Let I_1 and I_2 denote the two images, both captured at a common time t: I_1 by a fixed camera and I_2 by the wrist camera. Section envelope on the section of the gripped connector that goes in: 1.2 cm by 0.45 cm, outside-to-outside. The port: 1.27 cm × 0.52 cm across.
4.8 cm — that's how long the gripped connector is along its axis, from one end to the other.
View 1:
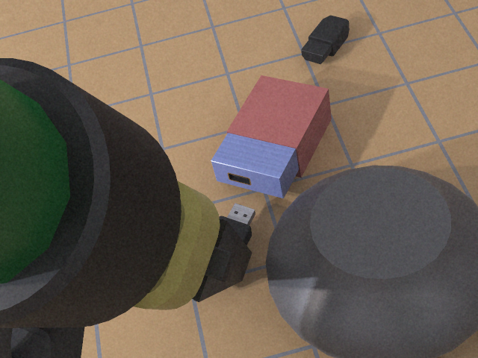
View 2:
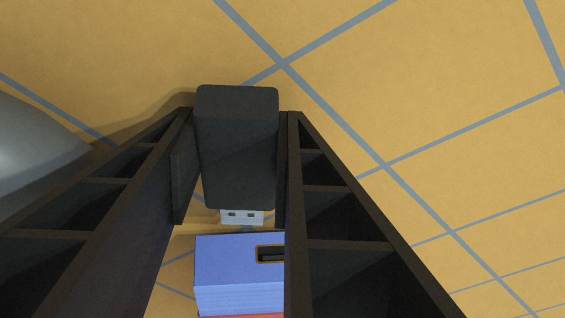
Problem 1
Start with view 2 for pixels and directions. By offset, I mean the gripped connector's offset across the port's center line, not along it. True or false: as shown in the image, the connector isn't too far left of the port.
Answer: False
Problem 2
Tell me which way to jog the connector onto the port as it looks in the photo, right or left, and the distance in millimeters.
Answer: Right, 11 millimeters
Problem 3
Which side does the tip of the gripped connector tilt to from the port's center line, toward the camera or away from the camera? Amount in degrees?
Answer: 0 deg
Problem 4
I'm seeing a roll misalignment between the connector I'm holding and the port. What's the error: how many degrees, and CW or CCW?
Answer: 5° CW
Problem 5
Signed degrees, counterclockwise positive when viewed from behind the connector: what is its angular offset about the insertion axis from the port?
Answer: -5
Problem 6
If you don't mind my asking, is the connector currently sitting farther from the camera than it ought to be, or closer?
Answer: farther
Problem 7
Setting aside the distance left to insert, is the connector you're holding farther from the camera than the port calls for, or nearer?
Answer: Farther
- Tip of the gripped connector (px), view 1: (245, 208)
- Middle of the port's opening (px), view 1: (239, 178)
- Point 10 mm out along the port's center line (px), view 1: (231, 192)
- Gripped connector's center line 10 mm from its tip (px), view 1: (237, 222)
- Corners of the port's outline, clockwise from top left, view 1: (228, 173), (248, 178), (250, 184), (229, 179)
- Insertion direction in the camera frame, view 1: [0.42, -0.73, 0.54]
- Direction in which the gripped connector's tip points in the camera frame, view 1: [0.42, -0.73, 0.54]
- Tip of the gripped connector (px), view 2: (242, 218)
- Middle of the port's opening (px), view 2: (278, 253)
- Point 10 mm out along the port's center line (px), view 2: (278, 237)
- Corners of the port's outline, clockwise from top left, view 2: (257, 246), (297, 244), (299, 259), (257, 261)
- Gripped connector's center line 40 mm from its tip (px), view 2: (237, 126)
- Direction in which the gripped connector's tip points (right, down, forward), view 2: [-0.03, 0.61, 0.79]
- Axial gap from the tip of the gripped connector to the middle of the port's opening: 1.6 cm
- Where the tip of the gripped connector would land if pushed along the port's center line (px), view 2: (244, 245)
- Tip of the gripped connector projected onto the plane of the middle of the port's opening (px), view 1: (257, 187)
